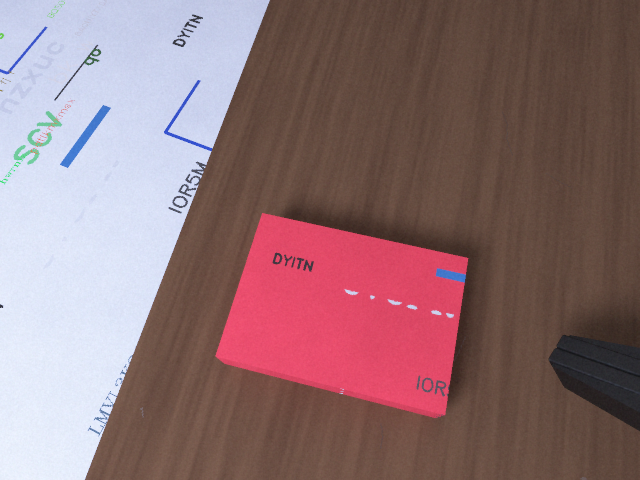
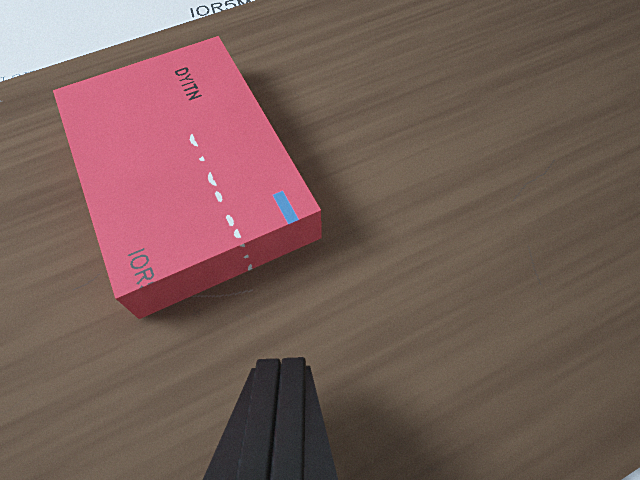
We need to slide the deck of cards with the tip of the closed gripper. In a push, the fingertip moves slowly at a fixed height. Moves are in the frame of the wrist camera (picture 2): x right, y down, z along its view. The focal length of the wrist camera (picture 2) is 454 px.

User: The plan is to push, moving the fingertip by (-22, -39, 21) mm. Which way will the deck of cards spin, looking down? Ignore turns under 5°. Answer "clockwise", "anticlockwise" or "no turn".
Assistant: no turn
